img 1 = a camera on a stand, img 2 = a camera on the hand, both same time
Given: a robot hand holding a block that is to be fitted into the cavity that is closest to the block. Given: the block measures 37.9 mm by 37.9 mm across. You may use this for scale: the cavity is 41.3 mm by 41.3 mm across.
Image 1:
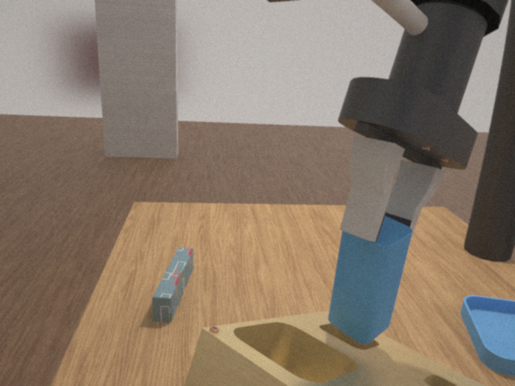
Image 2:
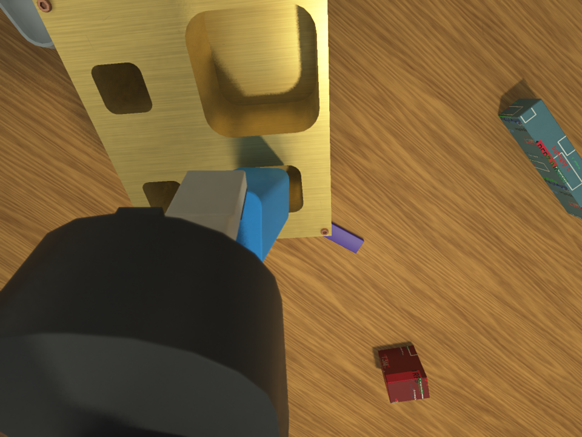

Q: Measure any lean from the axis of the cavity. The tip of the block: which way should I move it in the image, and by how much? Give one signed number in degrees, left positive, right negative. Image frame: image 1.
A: 5°
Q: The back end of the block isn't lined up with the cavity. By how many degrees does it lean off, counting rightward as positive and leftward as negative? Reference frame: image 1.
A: -5°
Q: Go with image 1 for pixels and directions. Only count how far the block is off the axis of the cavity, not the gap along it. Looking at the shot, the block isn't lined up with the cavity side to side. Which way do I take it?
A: Left
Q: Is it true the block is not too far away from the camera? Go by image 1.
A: Yes
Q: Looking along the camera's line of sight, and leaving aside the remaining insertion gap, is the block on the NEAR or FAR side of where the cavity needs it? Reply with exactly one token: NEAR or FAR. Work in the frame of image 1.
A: NEAR
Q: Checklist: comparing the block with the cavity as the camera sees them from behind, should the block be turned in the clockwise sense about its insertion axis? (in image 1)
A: No
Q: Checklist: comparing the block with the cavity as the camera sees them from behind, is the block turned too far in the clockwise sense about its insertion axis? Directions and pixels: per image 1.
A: Yes
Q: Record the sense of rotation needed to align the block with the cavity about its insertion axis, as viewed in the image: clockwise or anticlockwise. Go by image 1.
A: anticlockwise
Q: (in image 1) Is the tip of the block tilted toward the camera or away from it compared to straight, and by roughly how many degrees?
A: Away from the camera, 26°
